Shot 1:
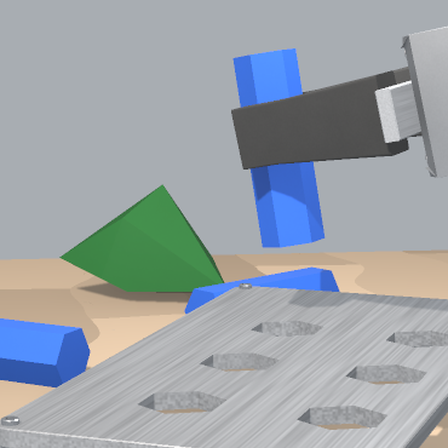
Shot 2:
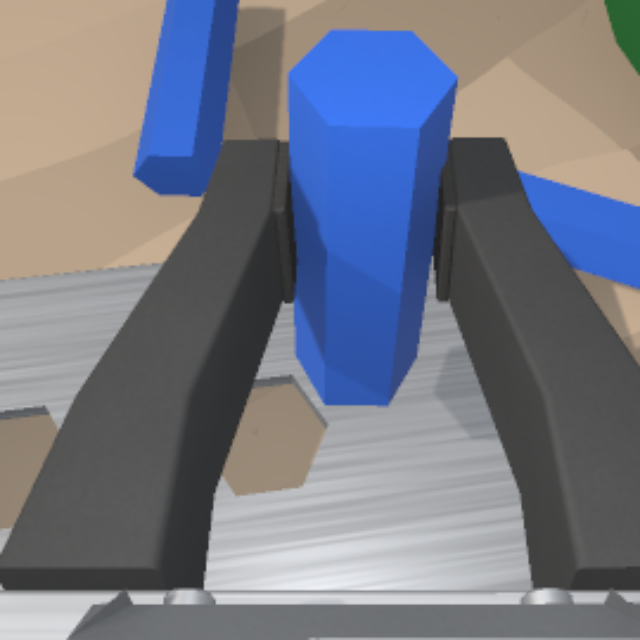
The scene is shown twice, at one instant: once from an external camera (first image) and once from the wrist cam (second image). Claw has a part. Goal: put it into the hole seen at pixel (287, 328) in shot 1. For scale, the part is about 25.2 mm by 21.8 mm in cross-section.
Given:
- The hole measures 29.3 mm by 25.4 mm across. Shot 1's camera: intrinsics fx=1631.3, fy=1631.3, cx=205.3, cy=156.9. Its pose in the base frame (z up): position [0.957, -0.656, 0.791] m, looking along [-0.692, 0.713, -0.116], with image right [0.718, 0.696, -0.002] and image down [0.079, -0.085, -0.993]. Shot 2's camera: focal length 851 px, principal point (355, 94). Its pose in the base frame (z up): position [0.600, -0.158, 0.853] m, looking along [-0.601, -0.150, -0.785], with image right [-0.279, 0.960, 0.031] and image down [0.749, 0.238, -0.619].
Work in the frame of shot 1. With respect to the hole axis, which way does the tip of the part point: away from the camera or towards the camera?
Towards
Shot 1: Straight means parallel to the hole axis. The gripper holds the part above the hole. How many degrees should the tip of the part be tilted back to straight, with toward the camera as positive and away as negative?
-4.4°
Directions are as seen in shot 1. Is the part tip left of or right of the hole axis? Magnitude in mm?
Right, 2 mm
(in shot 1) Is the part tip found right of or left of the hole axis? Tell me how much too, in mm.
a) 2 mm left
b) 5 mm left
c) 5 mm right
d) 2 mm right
d
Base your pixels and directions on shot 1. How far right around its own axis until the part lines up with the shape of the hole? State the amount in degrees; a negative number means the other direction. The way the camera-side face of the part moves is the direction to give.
8.2
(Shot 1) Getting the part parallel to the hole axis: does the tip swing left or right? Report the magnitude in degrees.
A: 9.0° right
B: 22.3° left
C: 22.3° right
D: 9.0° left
D
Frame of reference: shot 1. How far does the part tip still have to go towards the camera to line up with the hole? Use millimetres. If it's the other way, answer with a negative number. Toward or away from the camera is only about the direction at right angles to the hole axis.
21
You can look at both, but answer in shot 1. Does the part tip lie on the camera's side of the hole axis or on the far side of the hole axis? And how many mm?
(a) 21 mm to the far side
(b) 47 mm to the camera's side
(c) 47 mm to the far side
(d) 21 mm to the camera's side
a
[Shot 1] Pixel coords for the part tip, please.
(293, 242)
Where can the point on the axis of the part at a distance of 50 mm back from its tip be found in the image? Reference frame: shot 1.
(274, 118)
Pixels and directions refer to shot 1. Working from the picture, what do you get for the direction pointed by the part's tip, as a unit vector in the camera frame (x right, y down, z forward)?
[0.15, 0.99, 0.03]
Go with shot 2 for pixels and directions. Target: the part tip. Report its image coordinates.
(356, 356)
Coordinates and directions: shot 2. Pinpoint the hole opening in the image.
(265, 432)
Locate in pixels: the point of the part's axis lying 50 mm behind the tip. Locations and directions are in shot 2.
(365, 194)
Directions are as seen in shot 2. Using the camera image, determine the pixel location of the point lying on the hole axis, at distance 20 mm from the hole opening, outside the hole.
(260, 403)
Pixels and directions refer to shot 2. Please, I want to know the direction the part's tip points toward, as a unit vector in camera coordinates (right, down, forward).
[-0.03, 0.75, 0.67]
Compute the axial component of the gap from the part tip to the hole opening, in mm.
30 mm
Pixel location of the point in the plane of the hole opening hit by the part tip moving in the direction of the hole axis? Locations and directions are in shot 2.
(352, 404)
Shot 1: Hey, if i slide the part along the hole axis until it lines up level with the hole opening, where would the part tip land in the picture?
(293, 316)
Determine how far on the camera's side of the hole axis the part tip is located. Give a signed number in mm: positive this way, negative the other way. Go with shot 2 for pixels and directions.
-5
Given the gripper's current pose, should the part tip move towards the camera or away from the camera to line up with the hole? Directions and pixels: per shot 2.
Towards
